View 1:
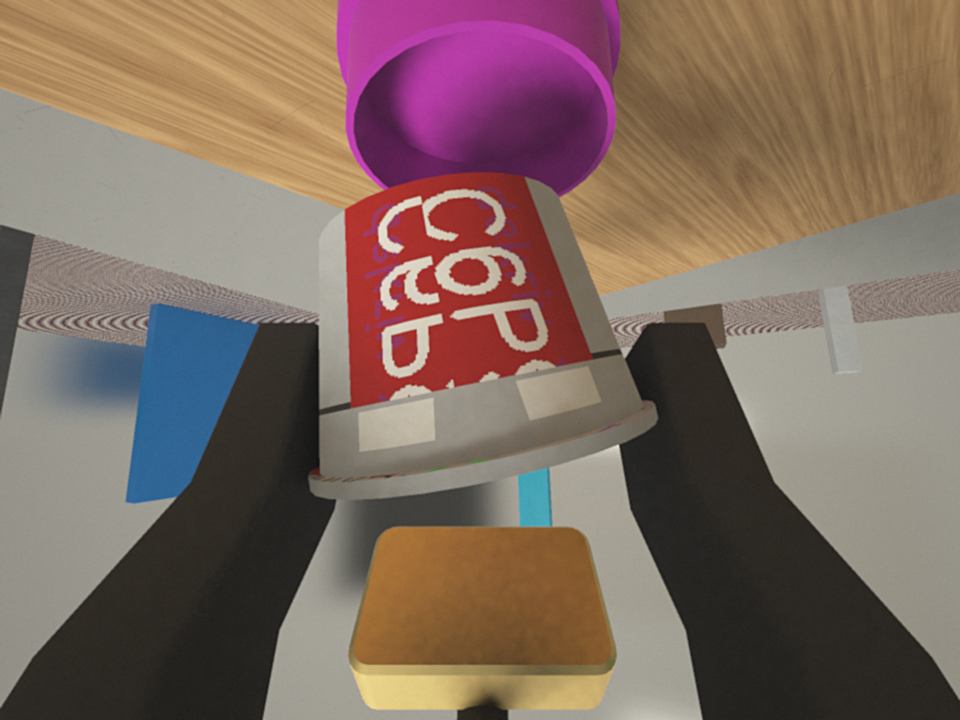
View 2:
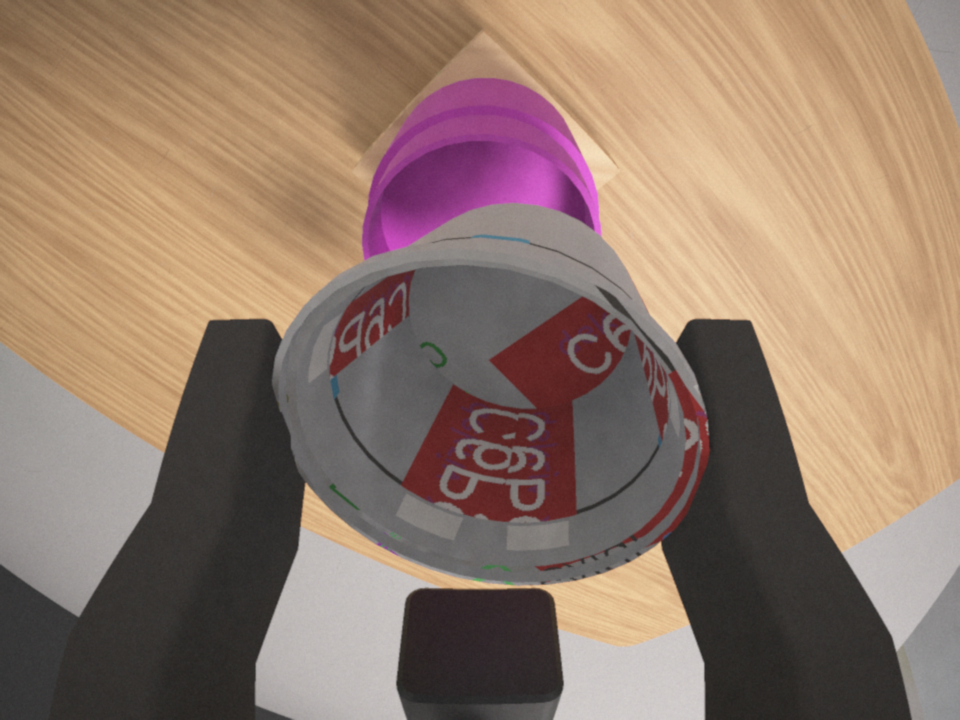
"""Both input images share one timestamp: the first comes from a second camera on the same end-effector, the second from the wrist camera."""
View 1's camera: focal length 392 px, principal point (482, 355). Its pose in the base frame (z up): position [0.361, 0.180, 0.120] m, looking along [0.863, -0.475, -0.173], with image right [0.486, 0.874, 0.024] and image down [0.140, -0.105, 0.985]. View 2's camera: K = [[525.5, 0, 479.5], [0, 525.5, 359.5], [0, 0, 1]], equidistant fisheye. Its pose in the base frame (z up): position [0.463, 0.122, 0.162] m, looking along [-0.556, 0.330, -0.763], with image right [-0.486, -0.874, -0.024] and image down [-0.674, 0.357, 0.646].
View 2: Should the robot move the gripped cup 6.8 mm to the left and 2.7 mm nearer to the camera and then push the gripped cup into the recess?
Not yet. Swing the gripped cup's tail end 10° to the right and 6° further from the camera, pivoting on its leading end. Then make that move, and push it straight in.
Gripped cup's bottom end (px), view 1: (444, 239)
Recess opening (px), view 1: (480, 150)
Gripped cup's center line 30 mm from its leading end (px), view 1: (478, 408)
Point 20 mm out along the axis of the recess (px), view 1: (483, 249)
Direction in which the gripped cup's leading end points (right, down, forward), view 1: [-0.20, -0.98, 0.07]
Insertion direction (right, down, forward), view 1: [-0.02, -0.98, 0.17]
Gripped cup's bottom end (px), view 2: (518, 317)
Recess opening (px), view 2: (481, 250)
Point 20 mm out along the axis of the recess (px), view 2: (478, 306)
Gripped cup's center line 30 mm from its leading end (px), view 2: (485, 432)
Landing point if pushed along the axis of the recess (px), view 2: (515, 262)
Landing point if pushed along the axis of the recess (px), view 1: (443, 142)
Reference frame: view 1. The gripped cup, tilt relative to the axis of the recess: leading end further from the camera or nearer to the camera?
Nearer
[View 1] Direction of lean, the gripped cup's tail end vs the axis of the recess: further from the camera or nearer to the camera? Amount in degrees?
Further, 5°
